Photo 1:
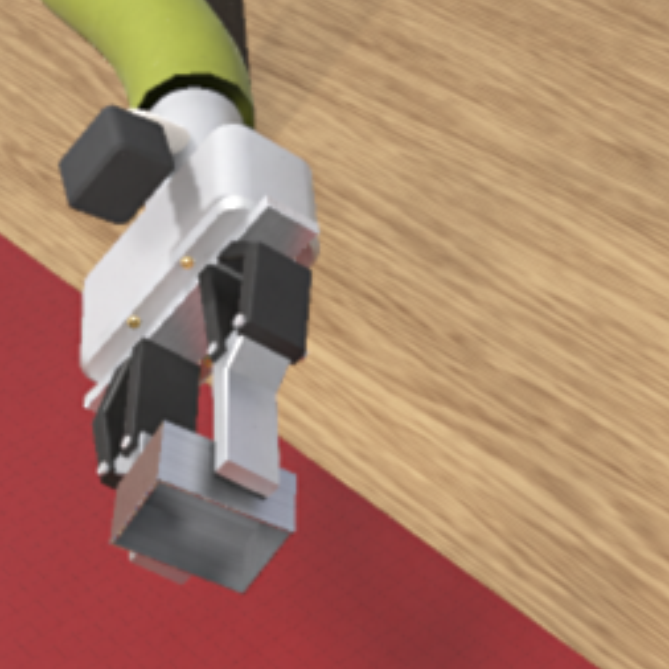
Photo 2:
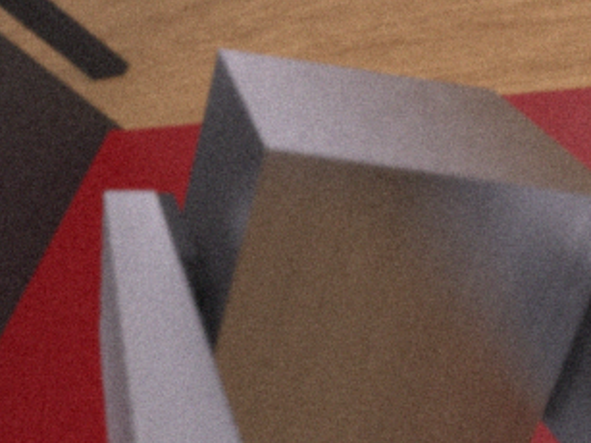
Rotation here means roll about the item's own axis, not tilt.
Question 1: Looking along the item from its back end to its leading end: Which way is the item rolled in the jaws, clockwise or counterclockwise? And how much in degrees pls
clockwise, 7.8°
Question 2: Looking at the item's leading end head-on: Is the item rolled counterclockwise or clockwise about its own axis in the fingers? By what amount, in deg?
counterclockwise, 7.8°
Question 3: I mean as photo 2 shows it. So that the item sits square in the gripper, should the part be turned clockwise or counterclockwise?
counterclockwise
